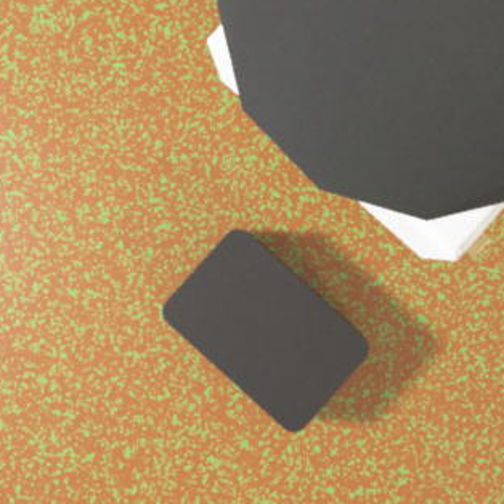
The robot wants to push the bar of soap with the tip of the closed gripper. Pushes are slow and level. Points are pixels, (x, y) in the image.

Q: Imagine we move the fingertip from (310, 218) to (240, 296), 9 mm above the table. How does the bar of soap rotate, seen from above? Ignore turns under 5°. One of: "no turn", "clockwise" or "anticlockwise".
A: anticlockwise
